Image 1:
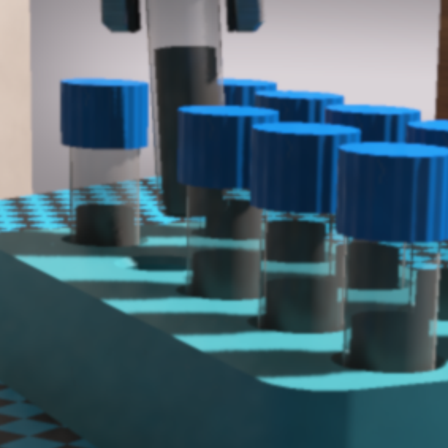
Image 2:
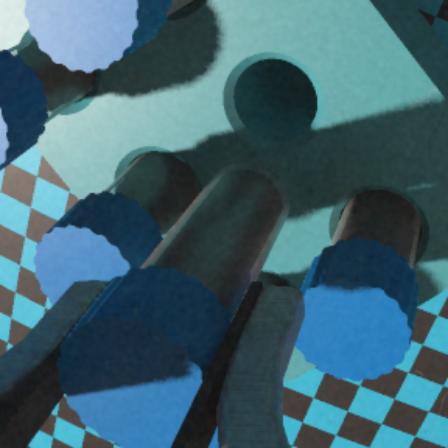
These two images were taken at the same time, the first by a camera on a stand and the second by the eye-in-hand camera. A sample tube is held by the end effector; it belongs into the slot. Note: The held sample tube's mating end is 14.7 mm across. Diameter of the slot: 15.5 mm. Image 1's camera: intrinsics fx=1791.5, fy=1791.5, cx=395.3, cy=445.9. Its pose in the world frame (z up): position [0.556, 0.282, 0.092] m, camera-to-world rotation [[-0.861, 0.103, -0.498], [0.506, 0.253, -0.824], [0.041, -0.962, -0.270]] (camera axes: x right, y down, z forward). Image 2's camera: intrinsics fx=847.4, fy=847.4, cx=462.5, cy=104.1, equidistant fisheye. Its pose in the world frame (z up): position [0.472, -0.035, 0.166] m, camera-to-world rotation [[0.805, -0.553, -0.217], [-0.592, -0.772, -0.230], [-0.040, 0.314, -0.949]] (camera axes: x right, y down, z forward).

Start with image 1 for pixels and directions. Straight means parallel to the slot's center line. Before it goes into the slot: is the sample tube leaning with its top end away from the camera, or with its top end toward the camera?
toward

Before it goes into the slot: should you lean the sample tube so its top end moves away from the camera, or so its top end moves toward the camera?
away

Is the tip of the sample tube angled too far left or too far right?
Too far right

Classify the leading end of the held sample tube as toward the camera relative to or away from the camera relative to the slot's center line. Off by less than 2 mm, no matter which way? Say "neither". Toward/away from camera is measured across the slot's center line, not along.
away

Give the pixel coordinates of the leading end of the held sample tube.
(193, 211)

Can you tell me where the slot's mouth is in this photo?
(161, 263)

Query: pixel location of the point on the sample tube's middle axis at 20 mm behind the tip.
(188, 114)

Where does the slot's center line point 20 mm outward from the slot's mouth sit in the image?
(161, 163)

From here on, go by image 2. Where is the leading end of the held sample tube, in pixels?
(249, 200)

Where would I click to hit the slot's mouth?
(272, 103)

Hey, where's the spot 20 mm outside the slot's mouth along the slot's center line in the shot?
(241, 143)

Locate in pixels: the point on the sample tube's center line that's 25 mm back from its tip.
(210, 260)

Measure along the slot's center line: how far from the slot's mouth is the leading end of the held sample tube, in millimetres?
8.6 mm

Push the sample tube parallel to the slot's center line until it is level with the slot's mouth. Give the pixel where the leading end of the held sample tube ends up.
(261, 180)

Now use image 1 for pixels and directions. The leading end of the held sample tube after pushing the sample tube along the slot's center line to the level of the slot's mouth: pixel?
(192, 252)

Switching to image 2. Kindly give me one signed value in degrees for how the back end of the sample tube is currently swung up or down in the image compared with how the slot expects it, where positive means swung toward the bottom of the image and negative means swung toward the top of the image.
-4°
